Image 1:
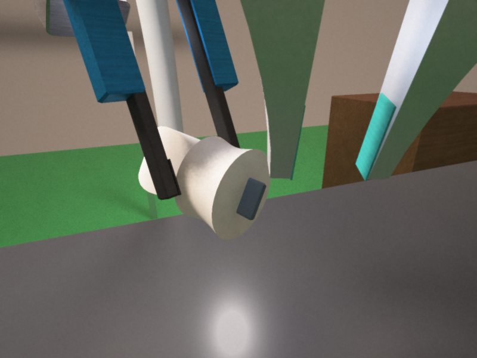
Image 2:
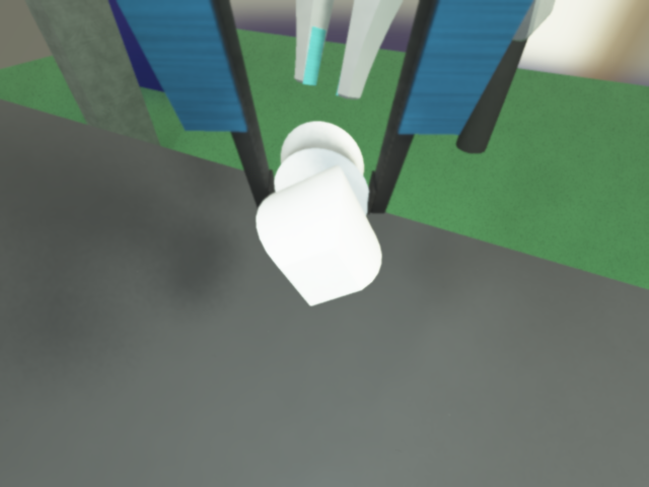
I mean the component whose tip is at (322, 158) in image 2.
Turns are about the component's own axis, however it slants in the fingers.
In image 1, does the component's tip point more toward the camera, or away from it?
toward
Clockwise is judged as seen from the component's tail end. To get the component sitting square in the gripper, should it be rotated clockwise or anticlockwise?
clockwise
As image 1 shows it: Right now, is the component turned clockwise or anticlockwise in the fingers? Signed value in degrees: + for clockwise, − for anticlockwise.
27
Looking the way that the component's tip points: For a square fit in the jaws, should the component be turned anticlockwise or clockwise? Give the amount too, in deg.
clockwise, 27°
